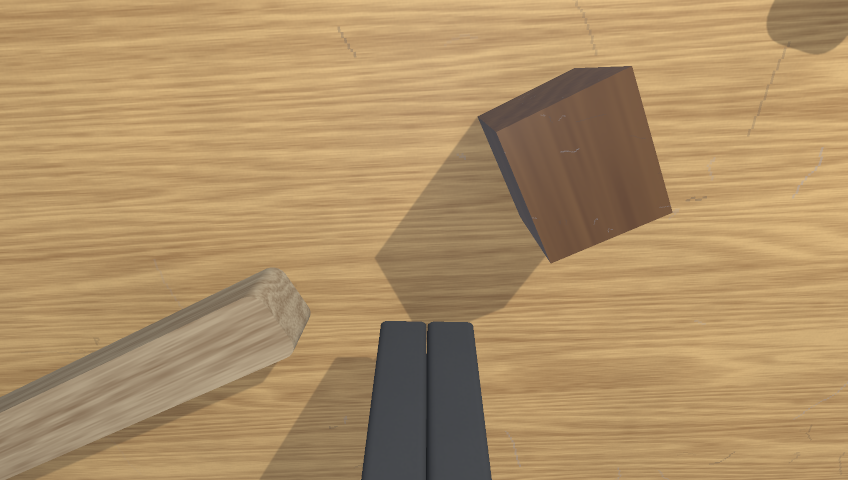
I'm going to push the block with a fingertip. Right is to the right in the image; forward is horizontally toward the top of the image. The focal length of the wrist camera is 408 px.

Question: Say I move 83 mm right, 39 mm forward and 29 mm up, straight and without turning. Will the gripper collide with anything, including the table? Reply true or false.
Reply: false
